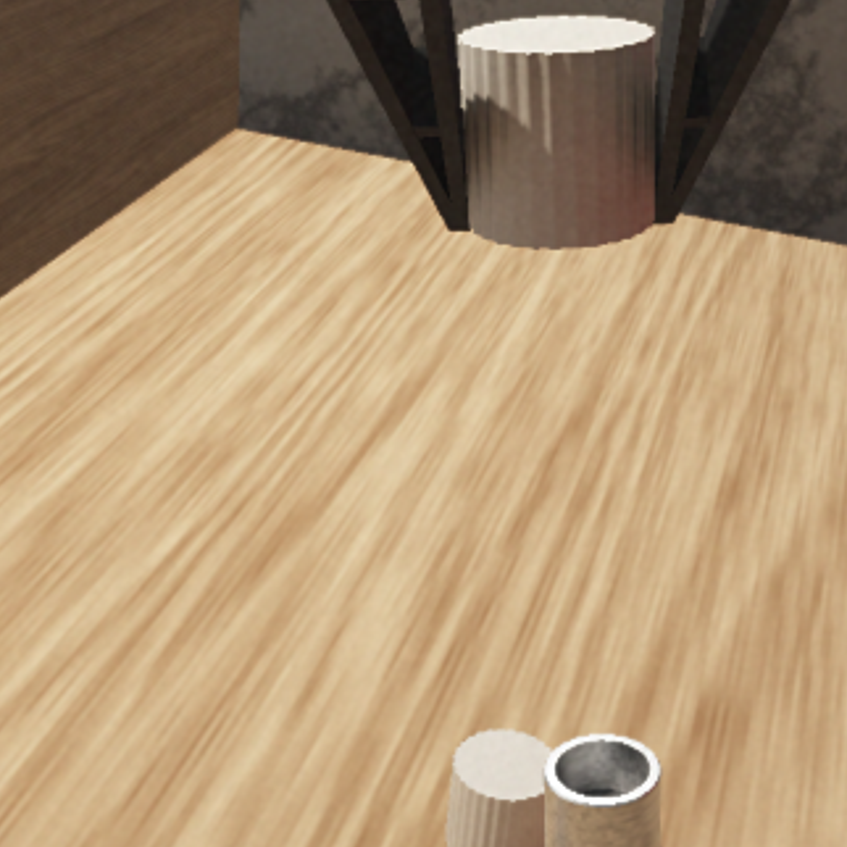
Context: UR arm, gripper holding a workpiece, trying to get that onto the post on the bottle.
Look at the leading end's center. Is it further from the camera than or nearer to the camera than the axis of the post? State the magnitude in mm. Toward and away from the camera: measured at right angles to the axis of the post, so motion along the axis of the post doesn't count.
nearer, 0.1 mm
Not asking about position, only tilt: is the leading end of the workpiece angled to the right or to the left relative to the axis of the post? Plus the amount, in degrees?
right, 0.4°
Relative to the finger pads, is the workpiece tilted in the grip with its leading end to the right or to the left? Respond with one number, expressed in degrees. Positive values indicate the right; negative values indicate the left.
0.0
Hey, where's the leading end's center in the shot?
(561, 220)
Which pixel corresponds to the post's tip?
(602, 768)
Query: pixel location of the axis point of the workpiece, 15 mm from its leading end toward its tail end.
(558, 94)
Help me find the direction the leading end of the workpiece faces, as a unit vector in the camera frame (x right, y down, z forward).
[0.03, 0.88, 0.48]
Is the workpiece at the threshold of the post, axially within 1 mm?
no
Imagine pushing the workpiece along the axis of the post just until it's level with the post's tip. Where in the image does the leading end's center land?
(574, 769)
